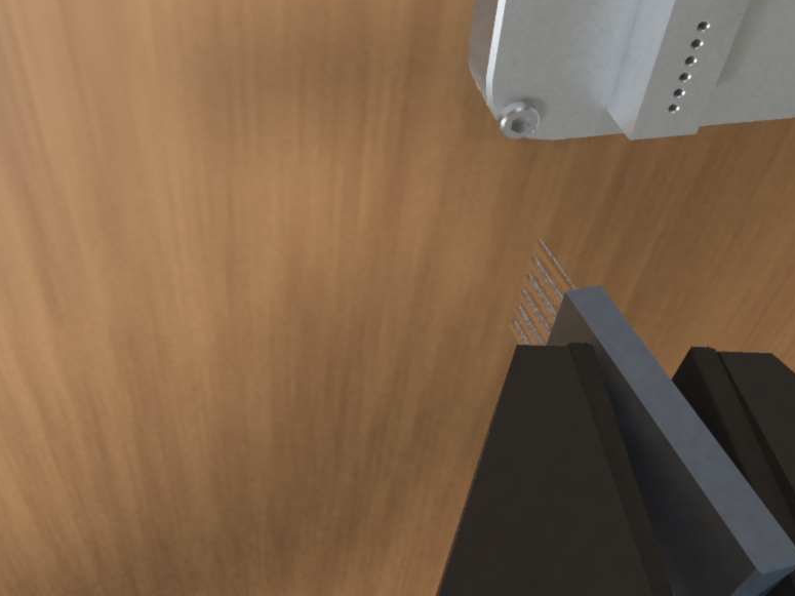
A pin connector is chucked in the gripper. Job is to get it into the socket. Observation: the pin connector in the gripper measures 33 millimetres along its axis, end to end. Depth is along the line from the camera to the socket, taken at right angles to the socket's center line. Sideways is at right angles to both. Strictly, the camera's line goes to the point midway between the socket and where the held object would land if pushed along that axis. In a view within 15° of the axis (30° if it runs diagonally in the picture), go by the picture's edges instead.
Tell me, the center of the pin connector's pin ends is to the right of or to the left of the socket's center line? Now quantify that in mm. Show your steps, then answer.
Tip at (524,285), socket at (687,69)
Gap along the axis ≈ 30.7 mm
Pushed straight in, it lands at (449,121)
Its miss has a component of 225.5 px left
Scale that way ≈ 7.9 px/mm
Offset = 225.5 / 7.9 = 28.5 mm
Final answer: 28.5 mm left

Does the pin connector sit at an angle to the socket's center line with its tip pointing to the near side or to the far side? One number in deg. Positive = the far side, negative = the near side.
-5

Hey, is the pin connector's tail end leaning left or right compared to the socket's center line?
right

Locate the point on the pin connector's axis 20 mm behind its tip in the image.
(630,452)

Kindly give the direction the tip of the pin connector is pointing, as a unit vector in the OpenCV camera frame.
[-0.21, -0.64, 0.74]
